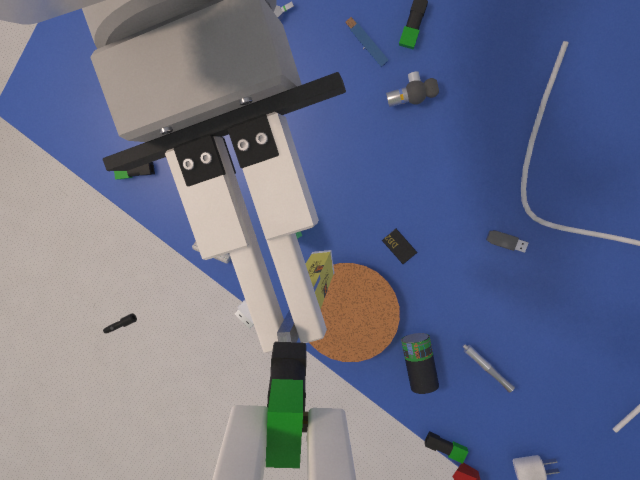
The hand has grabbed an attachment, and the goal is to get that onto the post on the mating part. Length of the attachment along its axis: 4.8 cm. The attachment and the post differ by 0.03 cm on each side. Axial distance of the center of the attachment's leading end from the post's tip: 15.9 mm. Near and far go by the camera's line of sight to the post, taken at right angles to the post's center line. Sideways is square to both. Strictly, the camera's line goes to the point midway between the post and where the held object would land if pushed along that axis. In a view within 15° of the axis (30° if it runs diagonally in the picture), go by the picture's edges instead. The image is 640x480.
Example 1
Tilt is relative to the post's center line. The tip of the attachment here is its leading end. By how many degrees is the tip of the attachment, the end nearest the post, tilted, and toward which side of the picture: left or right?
8° to the left
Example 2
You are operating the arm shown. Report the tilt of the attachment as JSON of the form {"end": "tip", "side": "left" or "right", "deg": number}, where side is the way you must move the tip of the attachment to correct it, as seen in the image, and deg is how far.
{"end": "tip", "side": "right", "deg": 8}
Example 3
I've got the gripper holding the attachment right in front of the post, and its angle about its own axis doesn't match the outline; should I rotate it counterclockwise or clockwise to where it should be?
Rotate it 11° counterclockwise.
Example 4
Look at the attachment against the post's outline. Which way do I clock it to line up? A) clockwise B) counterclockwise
B
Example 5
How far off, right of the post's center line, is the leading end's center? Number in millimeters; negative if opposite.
5
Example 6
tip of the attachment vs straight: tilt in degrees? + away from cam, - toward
+5°
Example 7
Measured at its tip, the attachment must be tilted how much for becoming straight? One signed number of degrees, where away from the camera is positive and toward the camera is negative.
-5°
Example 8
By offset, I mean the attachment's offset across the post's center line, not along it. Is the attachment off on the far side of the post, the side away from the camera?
No
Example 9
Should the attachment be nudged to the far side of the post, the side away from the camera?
Yes
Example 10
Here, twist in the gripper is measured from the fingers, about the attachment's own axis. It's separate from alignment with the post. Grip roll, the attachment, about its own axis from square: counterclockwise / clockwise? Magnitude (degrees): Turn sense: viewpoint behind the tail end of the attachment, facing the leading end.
0°
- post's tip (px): x=284, y=343
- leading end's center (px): x=289, y=360
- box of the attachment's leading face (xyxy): [271, 341, 306, 380]
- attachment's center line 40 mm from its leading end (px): x=285, y=422
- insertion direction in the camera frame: [0.13, -0.22, 0.97]
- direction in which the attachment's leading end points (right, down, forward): [-0.04, -0.19, 0.98]
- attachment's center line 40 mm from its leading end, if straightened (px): x=261, y=425
